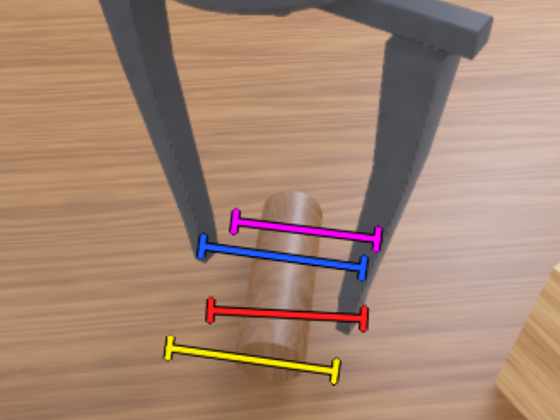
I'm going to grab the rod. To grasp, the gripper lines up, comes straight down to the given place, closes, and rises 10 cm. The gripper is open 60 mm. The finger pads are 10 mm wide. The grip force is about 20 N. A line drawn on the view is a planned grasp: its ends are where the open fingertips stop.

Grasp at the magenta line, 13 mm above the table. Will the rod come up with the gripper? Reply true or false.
true
